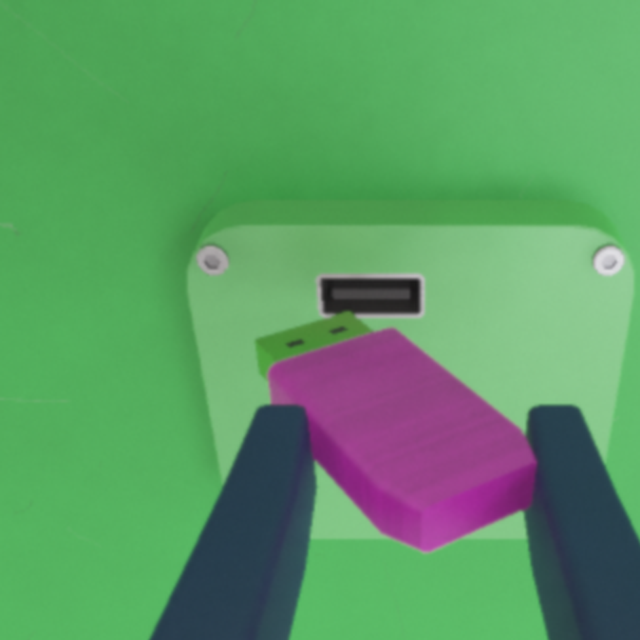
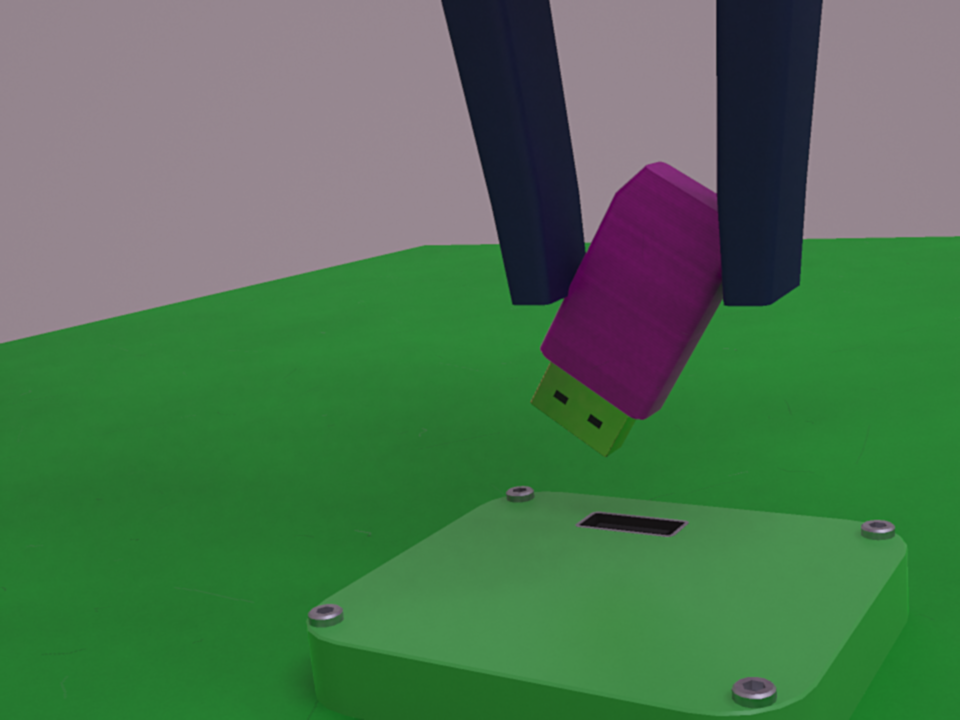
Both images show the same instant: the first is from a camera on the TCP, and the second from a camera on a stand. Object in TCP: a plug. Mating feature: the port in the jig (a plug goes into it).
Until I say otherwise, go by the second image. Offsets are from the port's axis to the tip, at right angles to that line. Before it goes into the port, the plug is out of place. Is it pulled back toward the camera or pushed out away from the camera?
Pushed out
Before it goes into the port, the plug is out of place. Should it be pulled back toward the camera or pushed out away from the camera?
Pulled back
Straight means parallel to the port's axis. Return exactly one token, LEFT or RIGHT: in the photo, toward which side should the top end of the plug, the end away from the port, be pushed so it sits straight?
LEFT
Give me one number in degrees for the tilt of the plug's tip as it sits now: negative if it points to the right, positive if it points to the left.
+28°
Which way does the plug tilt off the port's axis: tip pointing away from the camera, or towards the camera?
Away
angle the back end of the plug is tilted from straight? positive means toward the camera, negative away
+17°
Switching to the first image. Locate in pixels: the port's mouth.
(371, 296)
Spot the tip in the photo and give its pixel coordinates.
(304, 341)
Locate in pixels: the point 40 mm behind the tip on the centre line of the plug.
(452, 480)
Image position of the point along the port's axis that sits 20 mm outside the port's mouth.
(365, 356)
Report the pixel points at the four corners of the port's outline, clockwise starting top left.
(319, 277), (420, 277), (420, 314), (322, 314)
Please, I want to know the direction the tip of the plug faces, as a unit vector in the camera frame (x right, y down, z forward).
[-0.54, -0.54, 0.64]
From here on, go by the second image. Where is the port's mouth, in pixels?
(631, 524)
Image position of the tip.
(575, 425)
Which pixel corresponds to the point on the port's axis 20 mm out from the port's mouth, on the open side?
(623, 408)
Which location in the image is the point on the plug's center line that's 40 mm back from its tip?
(680, 224)
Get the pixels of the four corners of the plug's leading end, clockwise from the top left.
(529, 403), (546, 394), (621, 447), (605, 458)
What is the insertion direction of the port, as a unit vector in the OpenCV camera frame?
[0.09, 0.98, 0.20]
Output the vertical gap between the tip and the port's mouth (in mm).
16.4 mm
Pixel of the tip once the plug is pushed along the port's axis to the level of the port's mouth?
(582, 517)
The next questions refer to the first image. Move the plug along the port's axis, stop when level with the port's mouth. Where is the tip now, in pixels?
(314, 293)
